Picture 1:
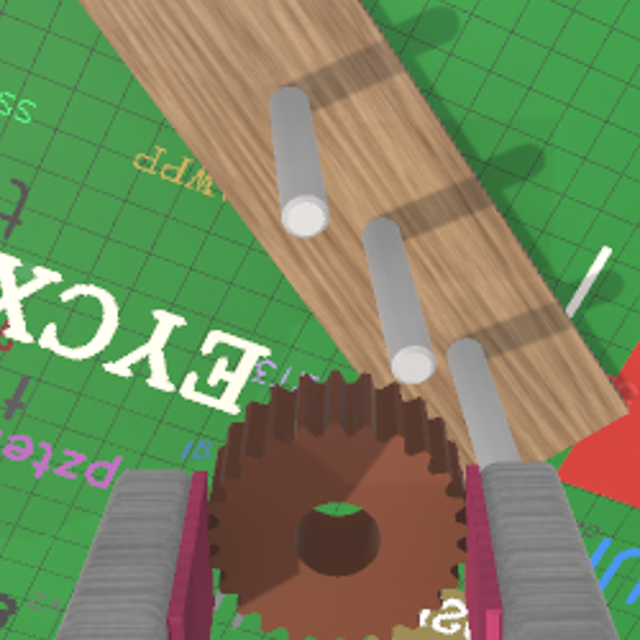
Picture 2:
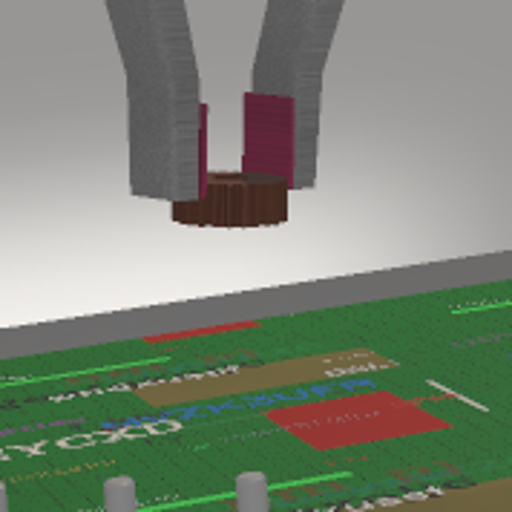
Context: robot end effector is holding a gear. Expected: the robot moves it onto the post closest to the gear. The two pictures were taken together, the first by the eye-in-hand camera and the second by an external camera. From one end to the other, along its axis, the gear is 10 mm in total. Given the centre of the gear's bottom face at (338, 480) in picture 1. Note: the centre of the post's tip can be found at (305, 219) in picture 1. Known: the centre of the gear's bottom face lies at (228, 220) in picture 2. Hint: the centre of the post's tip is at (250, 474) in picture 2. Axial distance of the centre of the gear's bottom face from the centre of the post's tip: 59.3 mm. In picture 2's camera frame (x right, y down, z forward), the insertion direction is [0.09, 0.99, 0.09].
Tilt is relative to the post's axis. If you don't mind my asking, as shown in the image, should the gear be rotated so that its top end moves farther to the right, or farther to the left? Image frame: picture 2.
Its top end should move 7° farther to the left.
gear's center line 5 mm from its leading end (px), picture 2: (229, 198)
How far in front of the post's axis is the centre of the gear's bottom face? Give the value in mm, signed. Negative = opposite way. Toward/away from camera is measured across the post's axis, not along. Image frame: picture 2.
-0.1
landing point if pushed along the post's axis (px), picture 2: (254, 474)
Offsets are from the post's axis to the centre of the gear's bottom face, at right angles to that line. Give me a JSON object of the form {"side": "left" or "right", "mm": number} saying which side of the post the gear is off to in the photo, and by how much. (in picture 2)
{"side": "right", "mm": 0.9}
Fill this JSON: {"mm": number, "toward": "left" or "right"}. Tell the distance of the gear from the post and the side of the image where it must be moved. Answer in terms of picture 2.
{"mm": 0.9, "toward": "left"}
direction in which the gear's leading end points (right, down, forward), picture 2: [-0.02, 1.00, 0.06]
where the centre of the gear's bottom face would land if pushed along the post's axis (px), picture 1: (301, 216)
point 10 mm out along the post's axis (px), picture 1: (310, 253)
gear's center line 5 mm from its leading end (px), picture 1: (337, 510)
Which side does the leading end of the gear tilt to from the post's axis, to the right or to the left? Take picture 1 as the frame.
right
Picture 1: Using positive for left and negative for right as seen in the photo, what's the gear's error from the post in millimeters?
+0.7 mm
